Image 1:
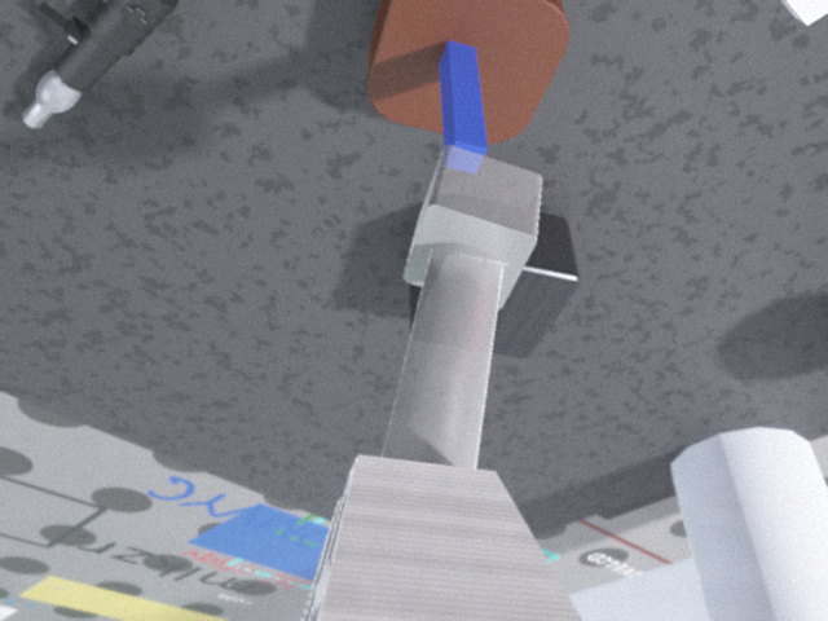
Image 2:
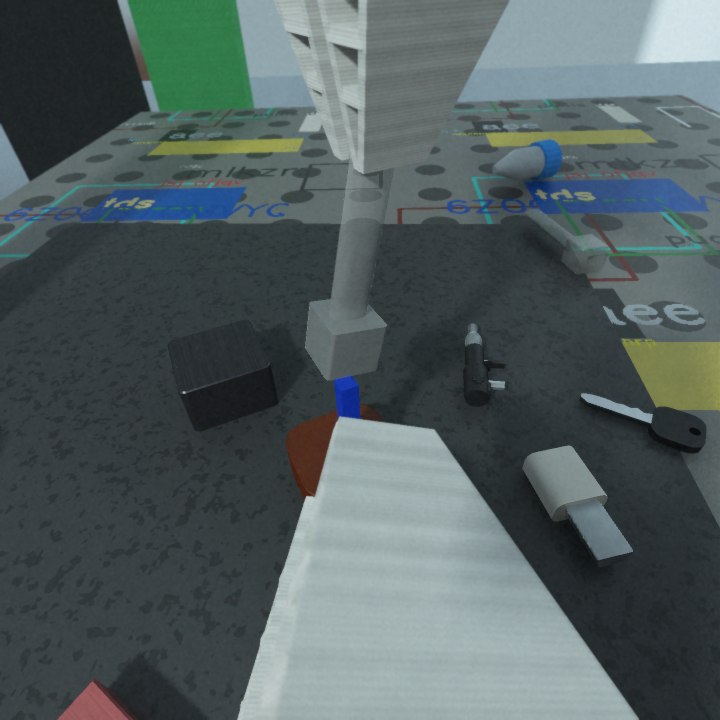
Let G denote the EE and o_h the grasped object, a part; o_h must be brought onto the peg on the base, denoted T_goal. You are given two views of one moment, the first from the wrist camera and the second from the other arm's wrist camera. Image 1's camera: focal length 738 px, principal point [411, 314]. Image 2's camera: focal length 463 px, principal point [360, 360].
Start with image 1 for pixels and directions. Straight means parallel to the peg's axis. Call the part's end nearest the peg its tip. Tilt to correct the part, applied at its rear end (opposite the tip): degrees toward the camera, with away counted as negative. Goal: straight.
-6°
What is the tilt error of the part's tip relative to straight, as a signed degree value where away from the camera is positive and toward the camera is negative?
+6°
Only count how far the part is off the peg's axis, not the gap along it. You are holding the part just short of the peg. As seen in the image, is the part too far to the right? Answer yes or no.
Yes
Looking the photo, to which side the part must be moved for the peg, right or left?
Left
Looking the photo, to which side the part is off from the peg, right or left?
Right
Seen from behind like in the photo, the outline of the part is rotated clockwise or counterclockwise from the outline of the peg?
counterclockwise
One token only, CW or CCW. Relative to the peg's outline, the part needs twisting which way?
CW
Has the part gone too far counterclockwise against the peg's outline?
Yes
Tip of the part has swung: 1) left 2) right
2
